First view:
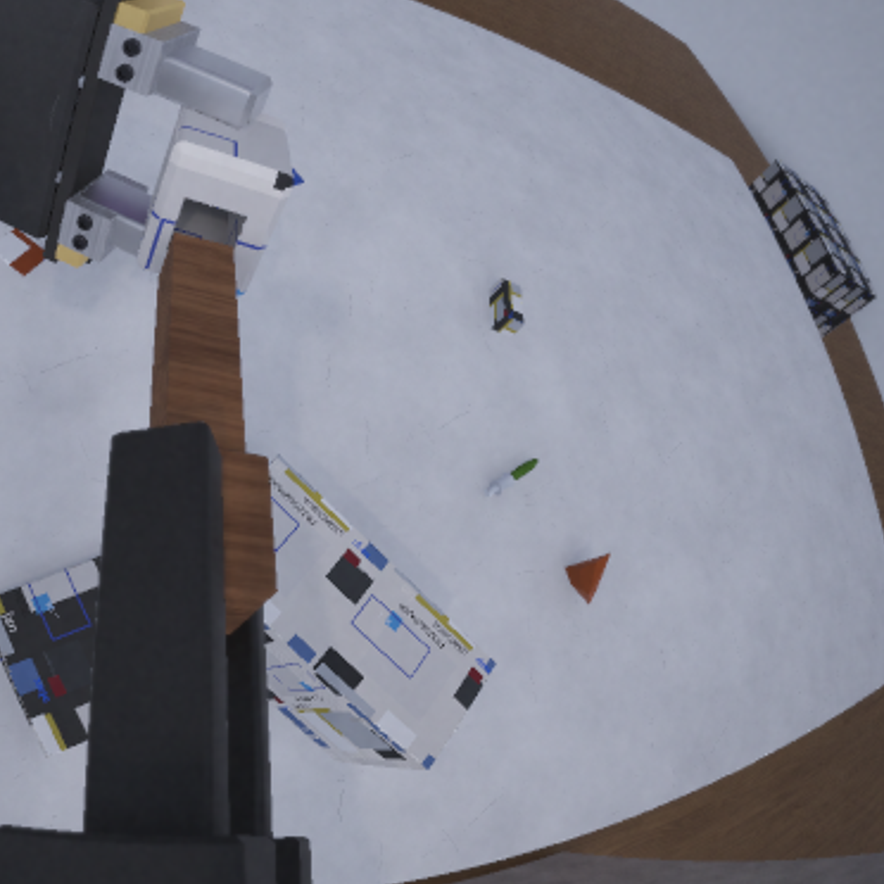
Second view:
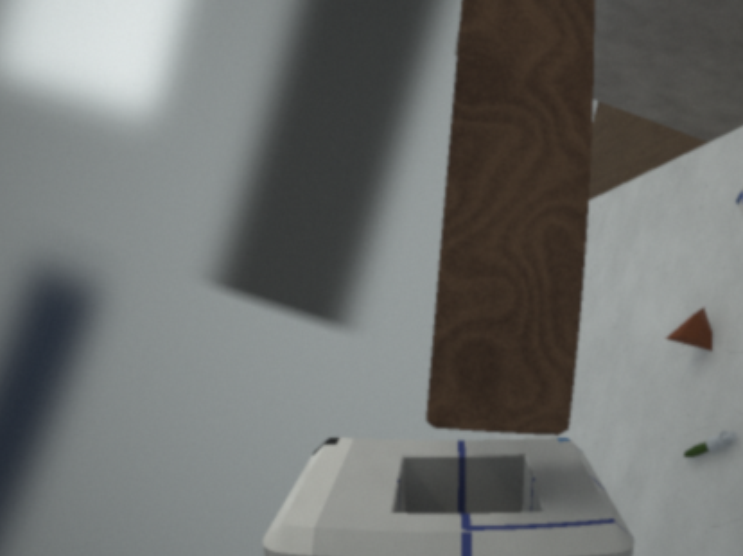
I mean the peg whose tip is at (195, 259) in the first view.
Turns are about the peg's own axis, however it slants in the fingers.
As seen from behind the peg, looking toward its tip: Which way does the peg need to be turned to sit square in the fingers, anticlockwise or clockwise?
anticlockwise
